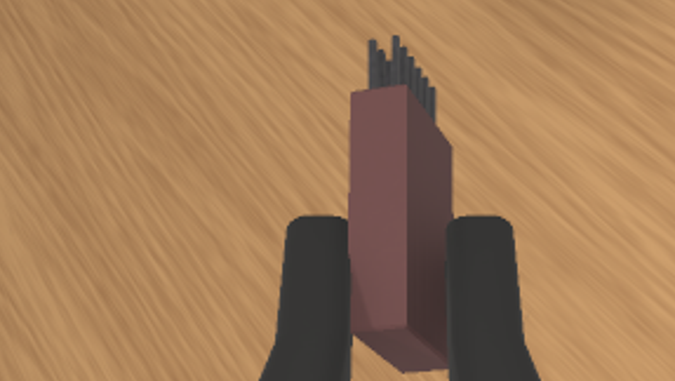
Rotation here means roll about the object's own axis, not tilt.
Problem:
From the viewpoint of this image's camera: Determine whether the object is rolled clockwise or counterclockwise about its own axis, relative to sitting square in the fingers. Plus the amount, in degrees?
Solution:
counterclockwise, 18°
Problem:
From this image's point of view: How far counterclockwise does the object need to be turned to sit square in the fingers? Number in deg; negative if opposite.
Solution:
-18
